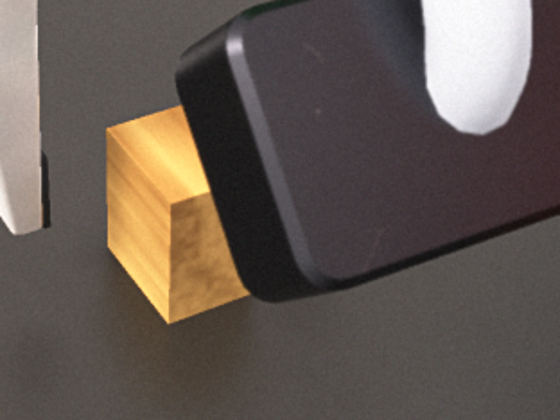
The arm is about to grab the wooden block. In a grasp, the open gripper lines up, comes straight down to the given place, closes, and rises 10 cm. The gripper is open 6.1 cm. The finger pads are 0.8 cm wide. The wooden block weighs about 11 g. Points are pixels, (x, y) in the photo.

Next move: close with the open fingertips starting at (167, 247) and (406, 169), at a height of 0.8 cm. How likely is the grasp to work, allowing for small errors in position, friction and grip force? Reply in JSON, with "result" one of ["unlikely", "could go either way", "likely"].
{"result": "unlikely"}
